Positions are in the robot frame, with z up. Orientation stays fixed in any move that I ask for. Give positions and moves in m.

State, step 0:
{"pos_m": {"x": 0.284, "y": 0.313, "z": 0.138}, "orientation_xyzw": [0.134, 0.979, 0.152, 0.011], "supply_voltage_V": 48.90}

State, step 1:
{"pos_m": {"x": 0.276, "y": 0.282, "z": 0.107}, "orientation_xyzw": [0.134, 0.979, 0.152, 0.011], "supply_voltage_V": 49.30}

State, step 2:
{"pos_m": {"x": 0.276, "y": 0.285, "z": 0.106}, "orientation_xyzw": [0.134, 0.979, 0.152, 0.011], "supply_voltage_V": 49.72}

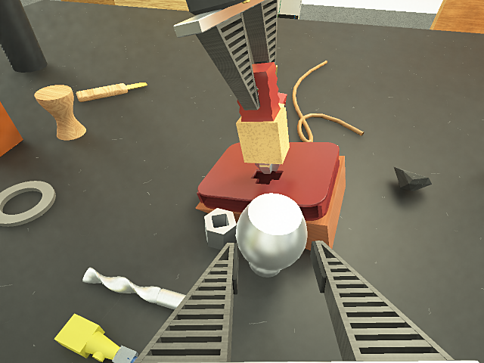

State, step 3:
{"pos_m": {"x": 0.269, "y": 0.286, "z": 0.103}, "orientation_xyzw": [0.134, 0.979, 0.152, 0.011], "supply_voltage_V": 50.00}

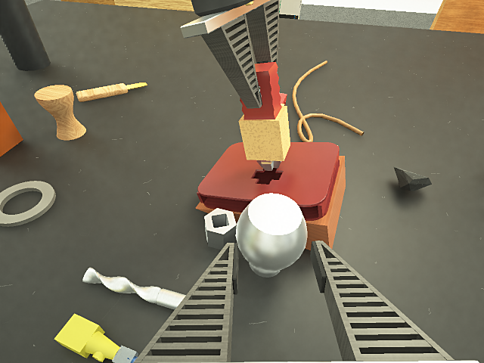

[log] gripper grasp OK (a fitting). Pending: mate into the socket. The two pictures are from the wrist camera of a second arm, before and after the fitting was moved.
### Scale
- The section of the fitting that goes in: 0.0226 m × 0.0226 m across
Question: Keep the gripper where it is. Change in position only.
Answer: {"x": 0.000, "y": 0.000, "z": 0.000}
